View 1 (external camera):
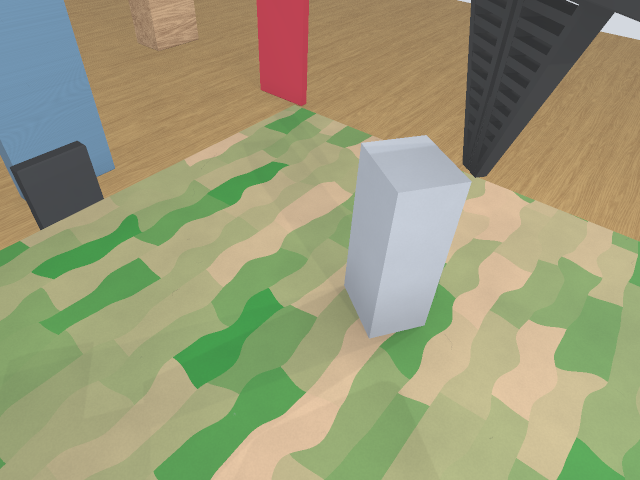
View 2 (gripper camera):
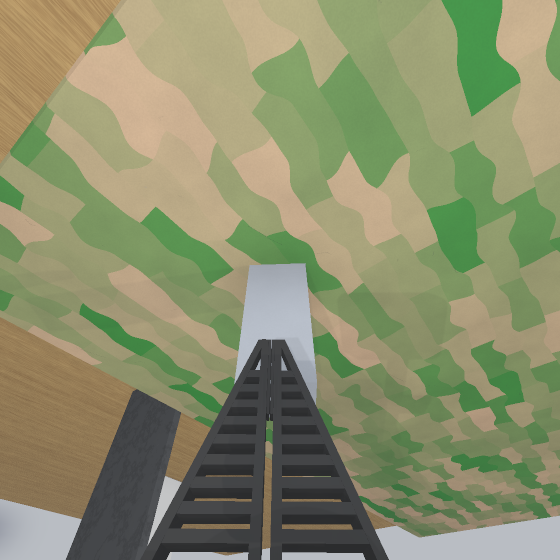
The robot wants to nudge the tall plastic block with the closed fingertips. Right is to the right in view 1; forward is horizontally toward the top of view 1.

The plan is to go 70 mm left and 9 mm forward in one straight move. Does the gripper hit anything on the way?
Yes.
